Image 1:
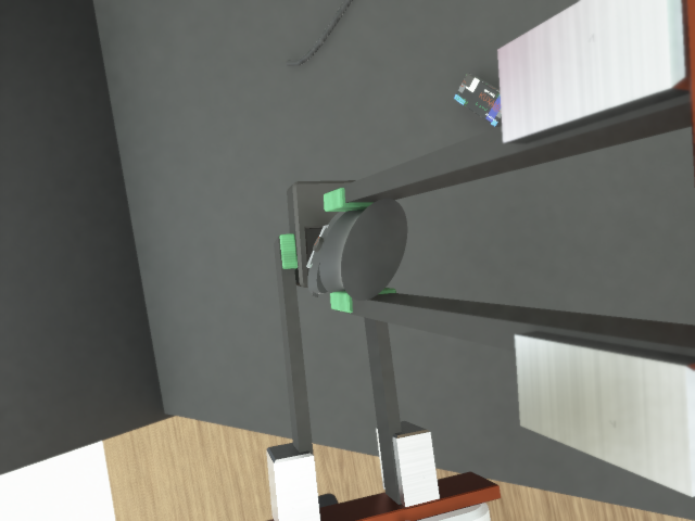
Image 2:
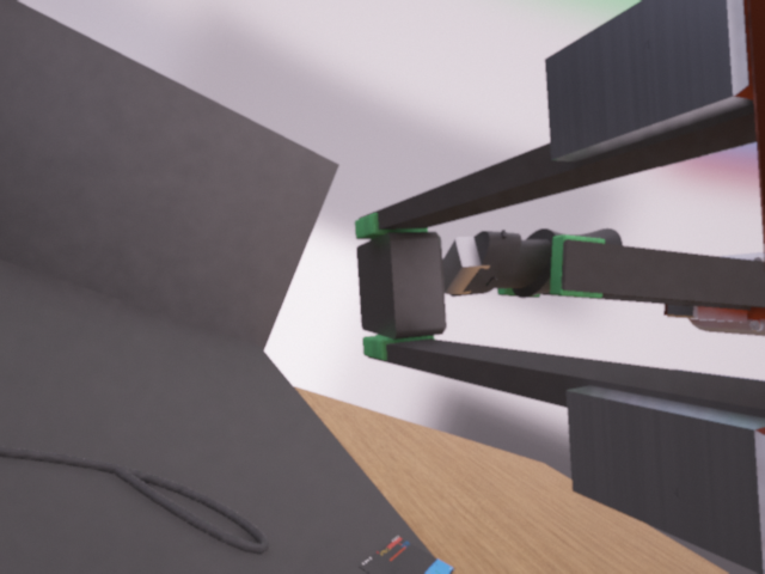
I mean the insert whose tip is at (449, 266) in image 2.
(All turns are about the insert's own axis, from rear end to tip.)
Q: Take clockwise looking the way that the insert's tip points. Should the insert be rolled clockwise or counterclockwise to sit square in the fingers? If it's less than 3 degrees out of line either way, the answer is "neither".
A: counterclockwise
